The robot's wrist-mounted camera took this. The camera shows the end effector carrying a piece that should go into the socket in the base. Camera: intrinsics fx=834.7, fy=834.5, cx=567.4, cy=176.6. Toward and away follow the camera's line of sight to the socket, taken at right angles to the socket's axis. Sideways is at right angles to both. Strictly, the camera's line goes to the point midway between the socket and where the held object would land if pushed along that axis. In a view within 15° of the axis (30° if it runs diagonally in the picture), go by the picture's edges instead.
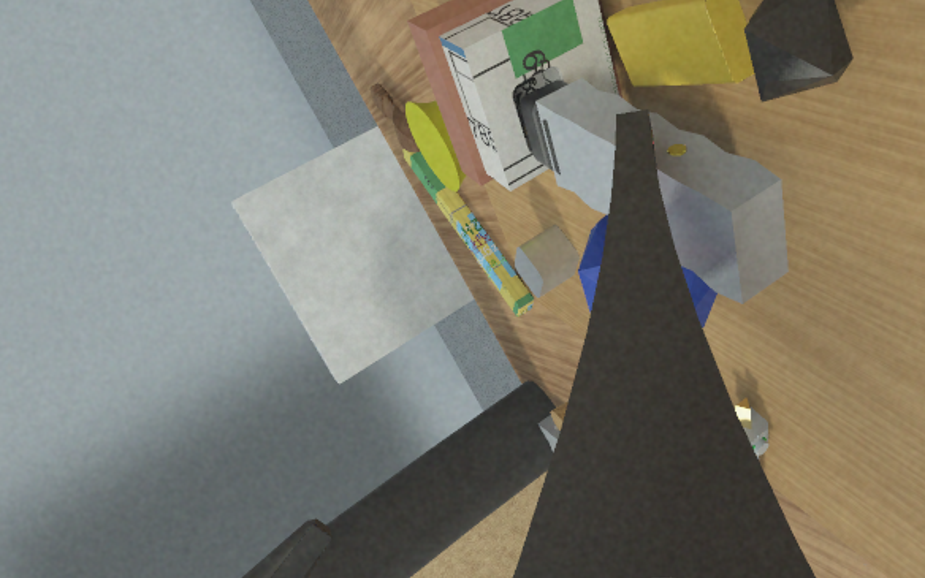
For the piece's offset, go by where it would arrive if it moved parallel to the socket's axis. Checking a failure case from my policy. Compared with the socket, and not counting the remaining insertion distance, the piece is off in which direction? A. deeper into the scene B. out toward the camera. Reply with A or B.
A
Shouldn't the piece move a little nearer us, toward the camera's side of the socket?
Yes
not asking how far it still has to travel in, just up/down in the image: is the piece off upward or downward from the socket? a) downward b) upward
a
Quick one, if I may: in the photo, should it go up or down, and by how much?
Up, 1.8 mm
